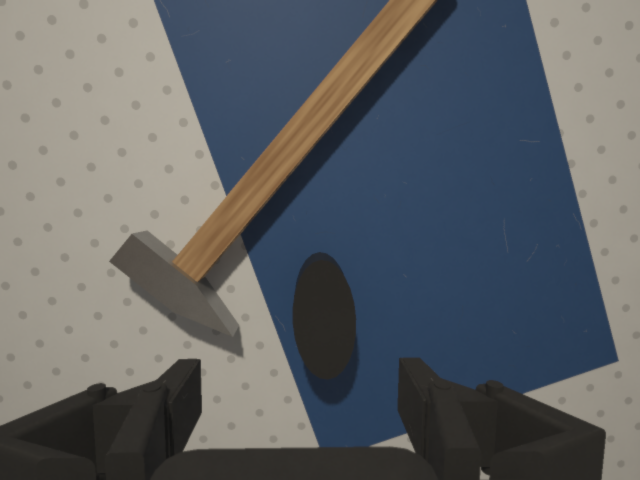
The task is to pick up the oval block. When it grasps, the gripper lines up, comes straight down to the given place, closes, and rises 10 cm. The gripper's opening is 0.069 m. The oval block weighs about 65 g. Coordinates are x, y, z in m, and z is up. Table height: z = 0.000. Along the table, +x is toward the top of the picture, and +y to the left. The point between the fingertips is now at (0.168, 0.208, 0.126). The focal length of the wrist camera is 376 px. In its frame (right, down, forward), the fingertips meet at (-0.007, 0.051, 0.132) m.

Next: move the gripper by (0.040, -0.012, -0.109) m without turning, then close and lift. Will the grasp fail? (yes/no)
yes

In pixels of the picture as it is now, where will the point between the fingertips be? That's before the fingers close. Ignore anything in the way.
(323, 237)

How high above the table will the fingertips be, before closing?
0.017 m

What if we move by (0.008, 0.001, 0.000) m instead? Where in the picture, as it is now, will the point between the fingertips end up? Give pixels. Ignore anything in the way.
(297, 363)

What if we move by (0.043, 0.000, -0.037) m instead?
(301, 249)

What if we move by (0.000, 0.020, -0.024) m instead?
(254, 357)

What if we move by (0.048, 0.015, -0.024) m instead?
(264, 242)
